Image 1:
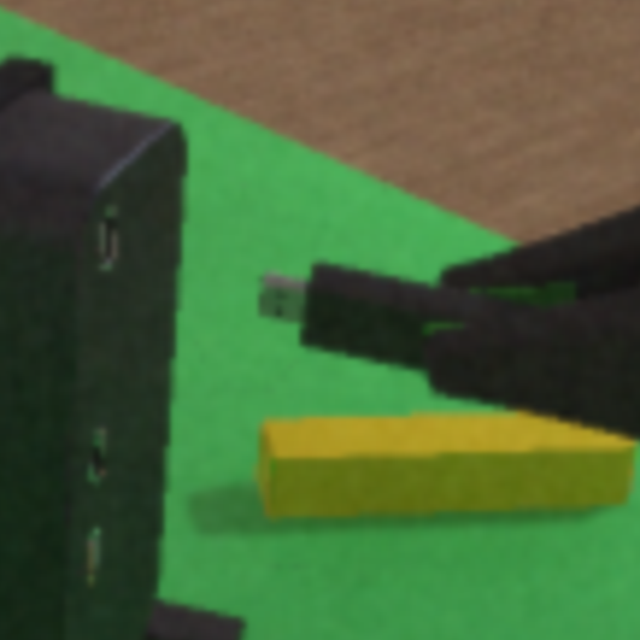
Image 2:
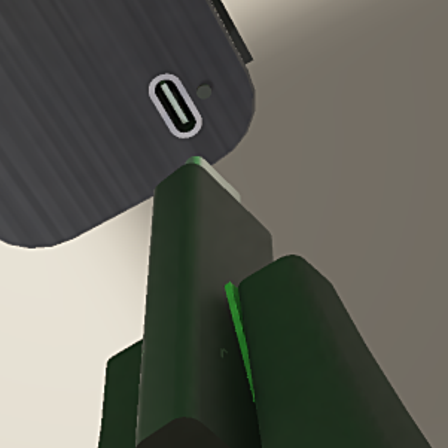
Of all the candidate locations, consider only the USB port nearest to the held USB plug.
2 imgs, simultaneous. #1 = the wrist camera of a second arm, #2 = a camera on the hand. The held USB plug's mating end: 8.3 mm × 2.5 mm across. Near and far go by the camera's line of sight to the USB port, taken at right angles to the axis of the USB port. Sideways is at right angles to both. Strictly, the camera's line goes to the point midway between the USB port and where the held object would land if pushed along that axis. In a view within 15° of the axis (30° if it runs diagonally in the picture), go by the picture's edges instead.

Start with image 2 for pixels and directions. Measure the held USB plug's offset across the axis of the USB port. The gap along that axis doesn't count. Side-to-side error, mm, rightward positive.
1.1 mm
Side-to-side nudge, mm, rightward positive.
-1.1 mm
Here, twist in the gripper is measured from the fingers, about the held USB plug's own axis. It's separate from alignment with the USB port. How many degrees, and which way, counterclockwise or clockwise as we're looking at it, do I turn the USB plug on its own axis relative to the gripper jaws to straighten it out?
5 degrees clockwise
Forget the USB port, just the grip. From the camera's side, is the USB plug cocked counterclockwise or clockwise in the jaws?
counterclockwise
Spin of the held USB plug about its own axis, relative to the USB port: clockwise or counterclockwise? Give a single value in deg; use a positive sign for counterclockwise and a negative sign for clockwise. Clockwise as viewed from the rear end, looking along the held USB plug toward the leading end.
15
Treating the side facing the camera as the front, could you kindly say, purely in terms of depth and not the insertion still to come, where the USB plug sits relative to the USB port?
In front of it
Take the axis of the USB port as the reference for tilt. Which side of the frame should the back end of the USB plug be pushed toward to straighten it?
Right
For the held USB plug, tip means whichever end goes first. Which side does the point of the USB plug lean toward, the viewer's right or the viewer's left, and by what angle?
The viewer's right, 10°
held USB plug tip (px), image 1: (260, 293)
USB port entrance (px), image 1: (108, 239)
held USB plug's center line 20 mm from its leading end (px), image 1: (392, 321)
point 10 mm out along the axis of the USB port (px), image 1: (168, 253)
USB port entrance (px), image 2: (175, 106)
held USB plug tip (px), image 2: (212, 181)
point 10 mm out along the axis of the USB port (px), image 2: (187, 139)
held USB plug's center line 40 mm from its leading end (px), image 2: (214, 419)
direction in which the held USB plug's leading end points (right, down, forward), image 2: [0.09, -0.48, 0.88]
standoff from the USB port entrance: 25.7 mm
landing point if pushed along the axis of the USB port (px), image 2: (177, 88)
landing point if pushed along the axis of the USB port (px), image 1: (103, 255)
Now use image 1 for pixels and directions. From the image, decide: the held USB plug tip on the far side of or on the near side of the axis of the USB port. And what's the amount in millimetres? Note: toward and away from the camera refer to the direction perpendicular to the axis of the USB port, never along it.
near side, 0.2 mm
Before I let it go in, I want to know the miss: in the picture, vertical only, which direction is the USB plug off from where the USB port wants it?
Down
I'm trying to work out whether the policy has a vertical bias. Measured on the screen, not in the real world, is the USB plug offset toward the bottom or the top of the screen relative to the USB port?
Bottom
